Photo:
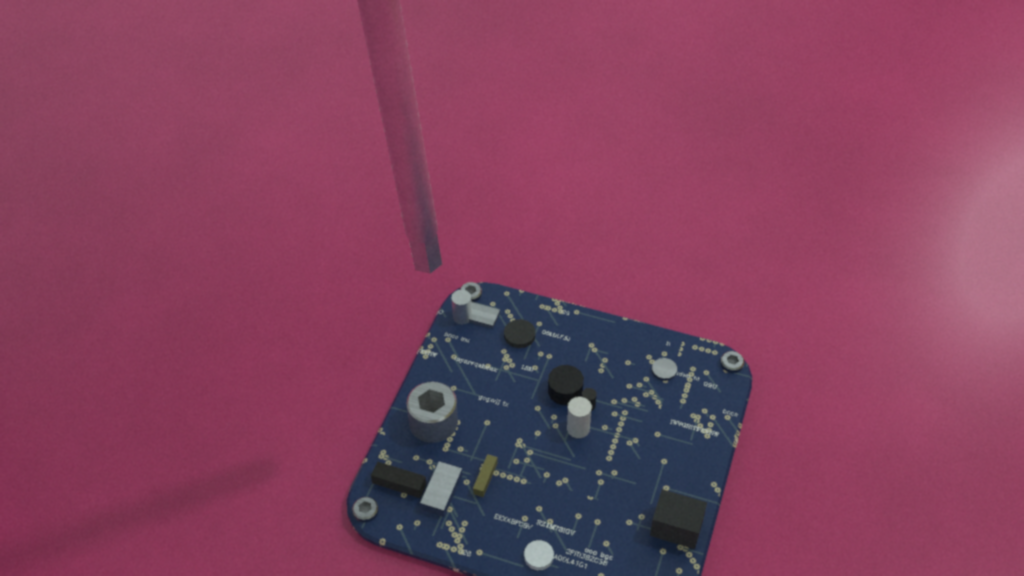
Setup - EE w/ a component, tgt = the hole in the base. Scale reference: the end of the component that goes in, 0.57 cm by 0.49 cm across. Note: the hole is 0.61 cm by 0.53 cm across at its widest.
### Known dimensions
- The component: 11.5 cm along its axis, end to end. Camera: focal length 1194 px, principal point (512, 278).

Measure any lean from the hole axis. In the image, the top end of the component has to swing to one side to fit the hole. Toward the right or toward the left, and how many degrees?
Toward the right, 3.0°

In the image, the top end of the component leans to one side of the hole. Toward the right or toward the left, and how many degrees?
Toward the left, 3.0°

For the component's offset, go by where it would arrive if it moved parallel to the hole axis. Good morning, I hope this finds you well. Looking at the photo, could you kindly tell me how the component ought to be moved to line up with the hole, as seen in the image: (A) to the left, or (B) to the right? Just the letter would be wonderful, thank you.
A

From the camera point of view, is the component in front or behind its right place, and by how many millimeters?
In front, 1.0 mm

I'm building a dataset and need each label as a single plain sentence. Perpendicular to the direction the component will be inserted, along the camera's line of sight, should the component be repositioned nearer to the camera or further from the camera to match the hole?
It should be repositioned further from the camera.

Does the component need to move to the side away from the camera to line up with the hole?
Yes

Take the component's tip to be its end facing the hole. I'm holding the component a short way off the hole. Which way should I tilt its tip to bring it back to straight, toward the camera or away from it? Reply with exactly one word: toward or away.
toward

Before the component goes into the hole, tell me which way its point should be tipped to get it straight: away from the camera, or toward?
Toward
